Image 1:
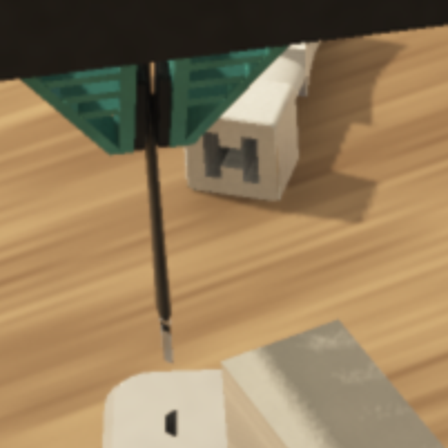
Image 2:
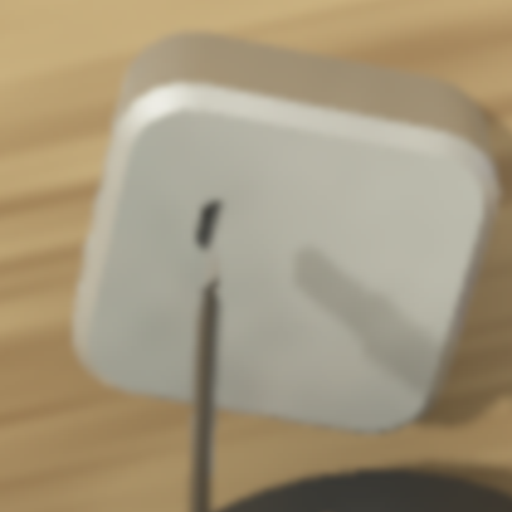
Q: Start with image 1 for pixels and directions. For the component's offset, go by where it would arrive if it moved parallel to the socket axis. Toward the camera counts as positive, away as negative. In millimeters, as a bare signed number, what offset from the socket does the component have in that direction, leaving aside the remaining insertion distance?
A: -2.5
